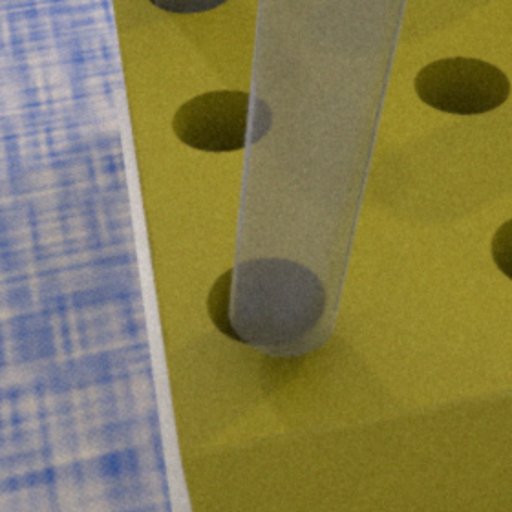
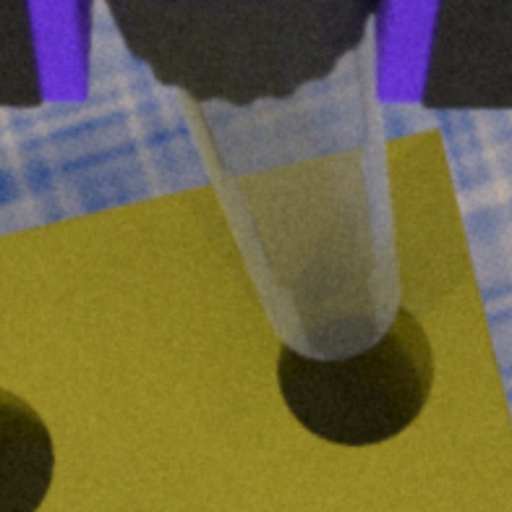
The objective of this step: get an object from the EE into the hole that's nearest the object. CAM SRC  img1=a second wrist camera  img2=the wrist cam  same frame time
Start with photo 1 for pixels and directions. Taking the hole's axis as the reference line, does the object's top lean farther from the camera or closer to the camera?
closer
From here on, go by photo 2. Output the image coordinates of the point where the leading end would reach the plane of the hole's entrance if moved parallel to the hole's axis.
[330, 306]
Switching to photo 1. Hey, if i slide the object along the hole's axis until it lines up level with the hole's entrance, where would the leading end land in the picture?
[283, 336]
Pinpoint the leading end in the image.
[281, 319]
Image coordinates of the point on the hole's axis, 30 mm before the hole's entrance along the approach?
[248, 103]
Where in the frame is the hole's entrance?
[266, 299]
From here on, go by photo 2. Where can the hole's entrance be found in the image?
[355, 368]
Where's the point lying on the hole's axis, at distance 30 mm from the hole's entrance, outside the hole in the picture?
[391, 269]
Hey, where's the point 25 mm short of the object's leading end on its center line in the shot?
[306, 193]
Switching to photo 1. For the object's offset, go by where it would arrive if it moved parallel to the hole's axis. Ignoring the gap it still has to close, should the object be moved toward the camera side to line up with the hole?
No
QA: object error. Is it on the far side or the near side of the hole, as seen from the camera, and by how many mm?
Near side, 6.2 mm
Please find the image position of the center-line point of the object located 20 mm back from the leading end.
[301, 196]
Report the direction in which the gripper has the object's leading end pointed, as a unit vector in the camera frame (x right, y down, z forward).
[-0.15, 0.64, 0.75]
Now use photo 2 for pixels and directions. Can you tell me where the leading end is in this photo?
[333, 296]
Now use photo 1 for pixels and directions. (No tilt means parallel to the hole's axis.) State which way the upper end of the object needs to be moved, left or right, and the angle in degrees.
Left, 9 degrees
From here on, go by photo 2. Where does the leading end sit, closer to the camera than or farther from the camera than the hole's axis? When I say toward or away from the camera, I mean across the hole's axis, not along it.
farther
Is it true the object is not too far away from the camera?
No
